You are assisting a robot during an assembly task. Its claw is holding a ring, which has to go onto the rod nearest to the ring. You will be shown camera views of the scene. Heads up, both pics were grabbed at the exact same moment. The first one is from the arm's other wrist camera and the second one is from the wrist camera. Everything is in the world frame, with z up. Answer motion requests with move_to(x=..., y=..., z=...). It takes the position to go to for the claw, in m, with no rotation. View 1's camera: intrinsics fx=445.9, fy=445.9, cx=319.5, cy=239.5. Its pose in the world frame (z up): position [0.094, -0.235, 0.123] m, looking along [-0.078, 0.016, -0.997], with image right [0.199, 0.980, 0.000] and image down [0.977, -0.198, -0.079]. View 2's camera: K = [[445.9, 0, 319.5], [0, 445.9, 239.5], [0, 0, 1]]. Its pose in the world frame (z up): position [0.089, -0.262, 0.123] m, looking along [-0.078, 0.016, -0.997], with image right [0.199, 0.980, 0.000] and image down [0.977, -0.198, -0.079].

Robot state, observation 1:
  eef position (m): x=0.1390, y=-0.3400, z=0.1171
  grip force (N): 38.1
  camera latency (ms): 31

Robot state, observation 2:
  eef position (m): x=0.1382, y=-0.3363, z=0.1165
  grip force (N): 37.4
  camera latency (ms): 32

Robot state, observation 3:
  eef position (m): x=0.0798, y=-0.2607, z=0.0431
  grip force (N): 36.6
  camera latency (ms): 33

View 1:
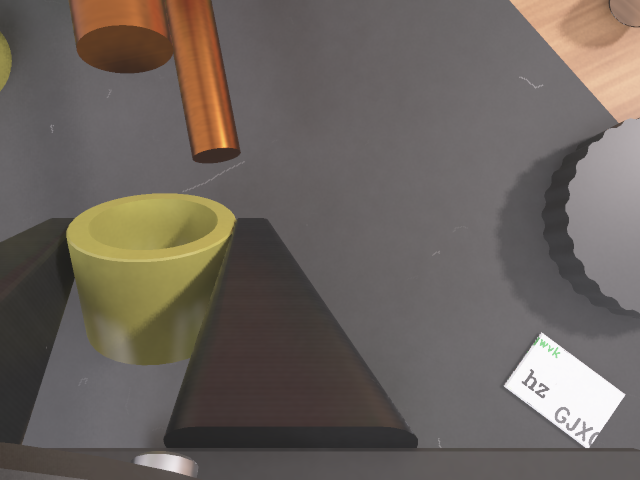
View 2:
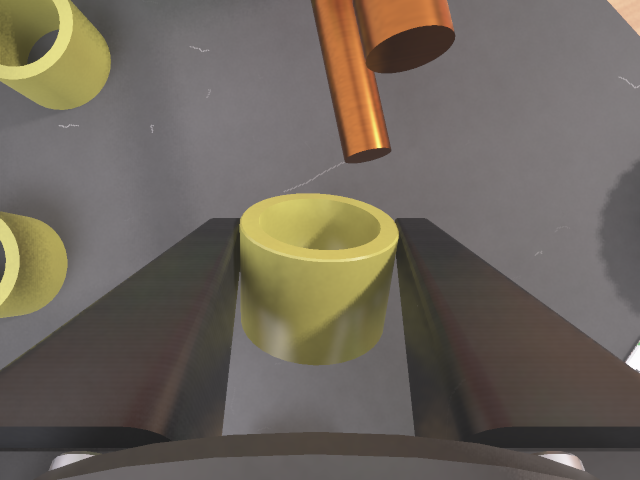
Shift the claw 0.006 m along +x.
move_to(x=0.0858, y=-0.2607, z=0.0431)
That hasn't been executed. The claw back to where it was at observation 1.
move_to(x=0.1390, y=-0.3400, z=0.1171)
